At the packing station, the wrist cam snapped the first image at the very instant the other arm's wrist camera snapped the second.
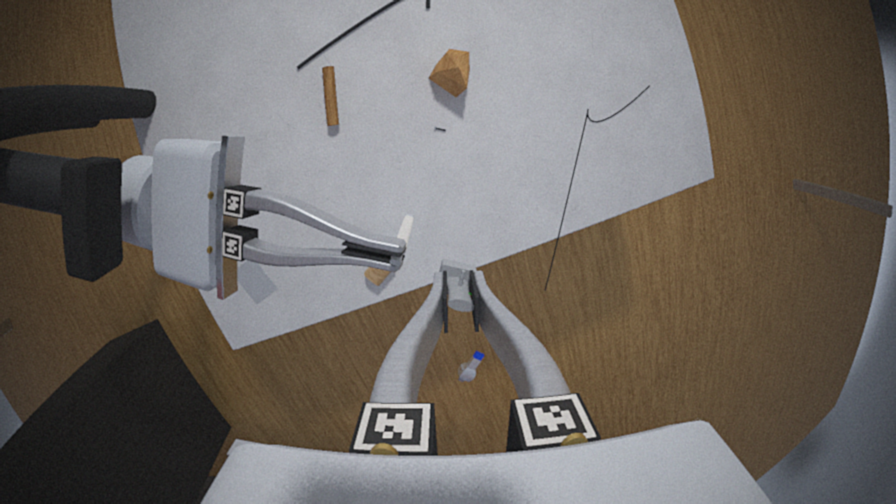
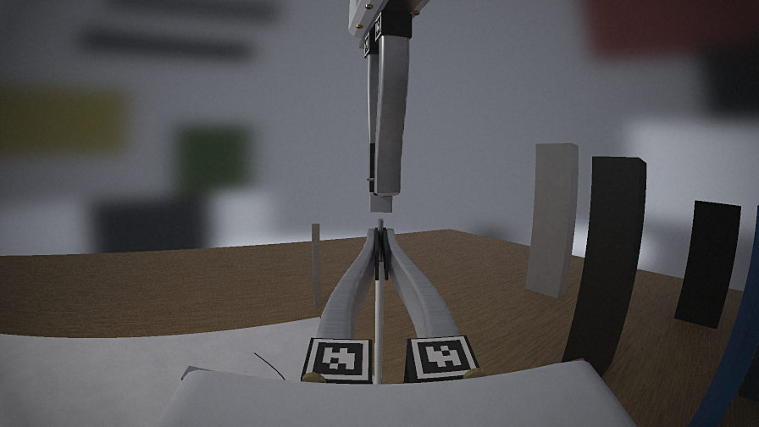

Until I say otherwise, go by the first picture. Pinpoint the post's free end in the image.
[395, 262]
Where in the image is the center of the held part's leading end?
[455, 274]
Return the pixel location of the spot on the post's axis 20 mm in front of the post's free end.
[391, 276]
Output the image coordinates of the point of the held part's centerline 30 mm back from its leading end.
[459, 298]
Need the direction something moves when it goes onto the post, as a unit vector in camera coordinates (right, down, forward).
[-0.04, -0.28, 0.96]
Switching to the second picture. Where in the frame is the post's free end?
[380, 219]
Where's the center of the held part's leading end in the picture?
[381, 210]
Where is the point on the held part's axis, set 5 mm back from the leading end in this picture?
[381, 202]
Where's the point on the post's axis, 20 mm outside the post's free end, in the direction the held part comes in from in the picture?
[381, 184]
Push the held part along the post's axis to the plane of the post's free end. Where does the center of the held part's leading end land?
[381, 210]
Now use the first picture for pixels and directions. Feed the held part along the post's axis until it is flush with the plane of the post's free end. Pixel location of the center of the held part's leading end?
[455, 274]
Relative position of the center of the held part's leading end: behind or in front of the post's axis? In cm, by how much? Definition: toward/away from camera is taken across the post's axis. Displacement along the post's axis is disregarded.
behind, 0.50 cm
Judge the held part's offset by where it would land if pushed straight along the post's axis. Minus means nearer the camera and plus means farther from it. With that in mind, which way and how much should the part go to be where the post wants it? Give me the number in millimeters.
-5.0 mm
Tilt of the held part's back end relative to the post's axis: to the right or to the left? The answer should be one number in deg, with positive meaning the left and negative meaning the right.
0.0
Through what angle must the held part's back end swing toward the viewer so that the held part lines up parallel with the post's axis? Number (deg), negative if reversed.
0.0
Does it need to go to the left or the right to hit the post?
left
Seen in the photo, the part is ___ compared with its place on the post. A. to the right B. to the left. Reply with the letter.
A
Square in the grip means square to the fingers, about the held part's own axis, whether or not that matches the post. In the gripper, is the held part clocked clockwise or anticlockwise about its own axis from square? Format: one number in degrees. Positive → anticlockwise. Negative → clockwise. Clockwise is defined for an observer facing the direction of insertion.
-15.7
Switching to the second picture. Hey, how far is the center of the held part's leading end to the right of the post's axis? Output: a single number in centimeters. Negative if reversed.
+0.01
